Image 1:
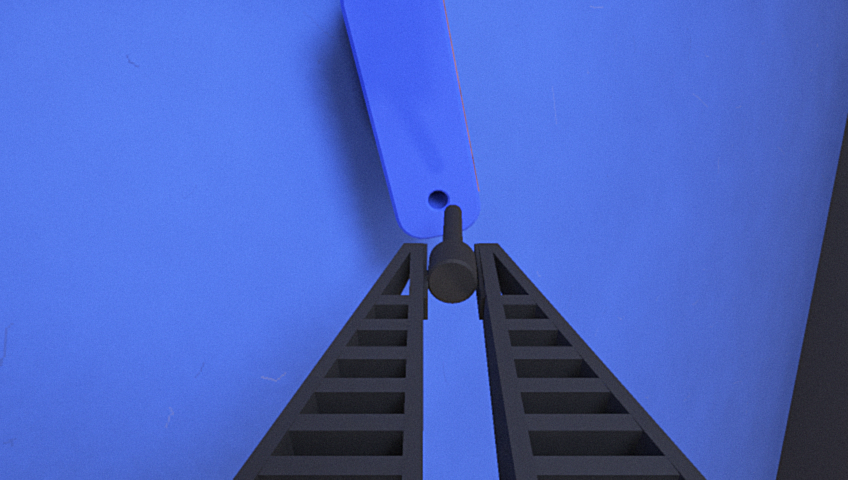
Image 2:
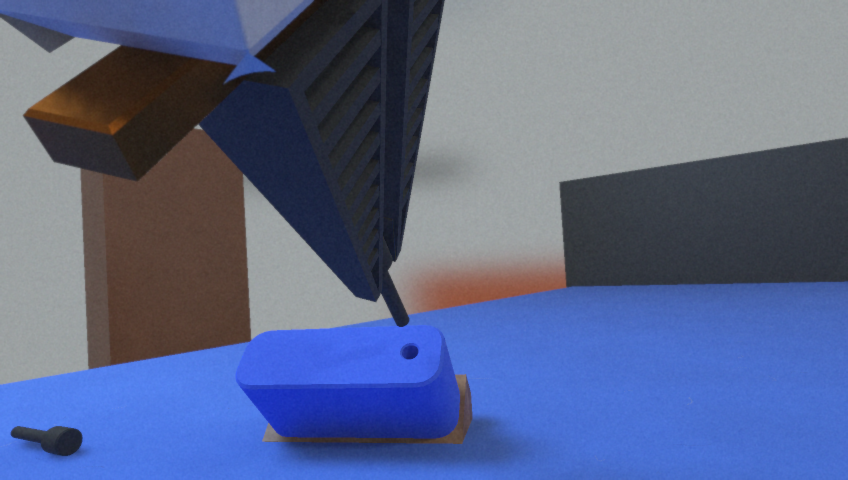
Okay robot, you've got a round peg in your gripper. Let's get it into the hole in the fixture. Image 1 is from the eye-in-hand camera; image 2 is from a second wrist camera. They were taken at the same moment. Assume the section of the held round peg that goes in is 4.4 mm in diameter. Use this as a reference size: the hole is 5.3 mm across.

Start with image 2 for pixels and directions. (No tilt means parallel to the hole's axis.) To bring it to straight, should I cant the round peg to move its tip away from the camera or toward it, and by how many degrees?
Tip toward the camera, 2°

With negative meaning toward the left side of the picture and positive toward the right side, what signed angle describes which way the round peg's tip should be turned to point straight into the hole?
-3°

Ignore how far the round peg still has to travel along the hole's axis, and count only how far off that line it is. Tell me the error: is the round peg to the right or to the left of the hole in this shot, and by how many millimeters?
To the right, 1 millimeter

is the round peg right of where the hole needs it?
yes

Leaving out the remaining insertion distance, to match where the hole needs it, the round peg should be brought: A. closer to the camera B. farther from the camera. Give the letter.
A

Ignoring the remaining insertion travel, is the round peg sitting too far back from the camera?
Yes.

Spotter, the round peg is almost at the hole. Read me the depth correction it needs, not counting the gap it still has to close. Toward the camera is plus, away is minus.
+3 mm
